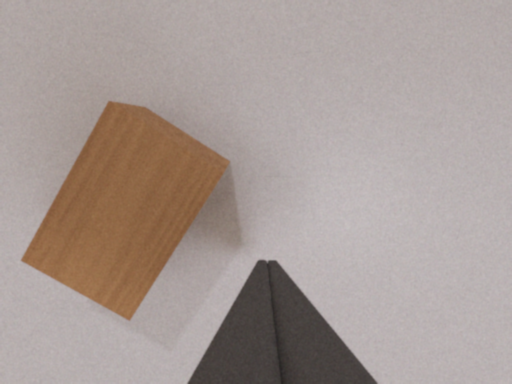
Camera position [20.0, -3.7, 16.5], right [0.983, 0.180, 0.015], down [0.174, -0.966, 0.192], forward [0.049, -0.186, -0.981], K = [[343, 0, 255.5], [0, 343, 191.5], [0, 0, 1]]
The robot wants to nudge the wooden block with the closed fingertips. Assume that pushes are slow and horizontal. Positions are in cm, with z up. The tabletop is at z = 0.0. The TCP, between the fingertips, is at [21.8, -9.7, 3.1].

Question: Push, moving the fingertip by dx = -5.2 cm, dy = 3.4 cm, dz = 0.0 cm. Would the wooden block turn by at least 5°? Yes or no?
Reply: Yes
